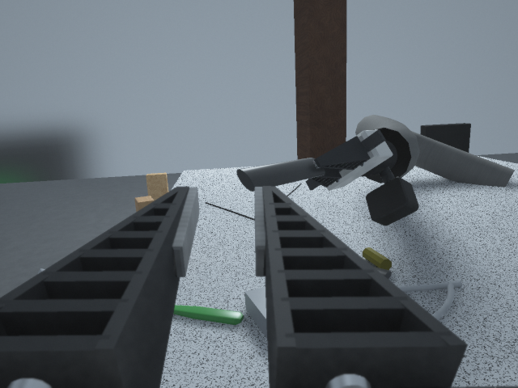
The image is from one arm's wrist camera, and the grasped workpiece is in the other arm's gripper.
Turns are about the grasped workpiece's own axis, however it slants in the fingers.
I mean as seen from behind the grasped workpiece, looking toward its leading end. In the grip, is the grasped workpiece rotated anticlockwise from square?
No
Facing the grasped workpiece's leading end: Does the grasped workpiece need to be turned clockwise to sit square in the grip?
Yes
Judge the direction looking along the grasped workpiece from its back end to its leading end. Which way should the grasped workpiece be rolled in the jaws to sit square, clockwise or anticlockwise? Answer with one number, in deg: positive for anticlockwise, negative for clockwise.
15
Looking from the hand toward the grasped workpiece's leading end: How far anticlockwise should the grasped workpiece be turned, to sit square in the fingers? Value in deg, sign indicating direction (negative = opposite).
15
